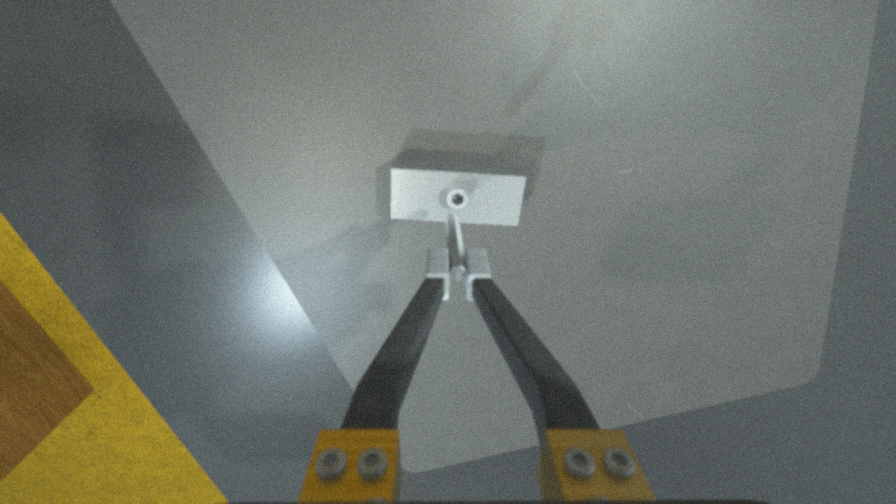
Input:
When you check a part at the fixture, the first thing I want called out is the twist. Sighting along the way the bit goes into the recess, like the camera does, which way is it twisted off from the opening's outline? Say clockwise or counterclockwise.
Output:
clockwise
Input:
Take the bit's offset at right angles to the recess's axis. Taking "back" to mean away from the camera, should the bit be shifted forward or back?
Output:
forward
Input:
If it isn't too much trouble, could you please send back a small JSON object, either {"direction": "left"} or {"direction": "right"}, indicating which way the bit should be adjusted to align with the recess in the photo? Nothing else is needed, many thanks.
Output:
{"direction": "right"}
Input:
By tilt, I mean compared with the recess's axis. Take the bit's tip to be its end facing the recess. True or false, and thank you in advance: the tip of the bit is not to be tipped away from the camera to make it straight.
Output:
True
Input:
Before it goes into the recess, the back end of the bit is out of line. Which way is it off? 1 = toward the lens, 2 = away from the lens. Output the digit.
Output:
1
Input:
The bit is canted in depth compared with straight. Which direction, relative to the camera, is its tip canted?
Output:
Away from the camera
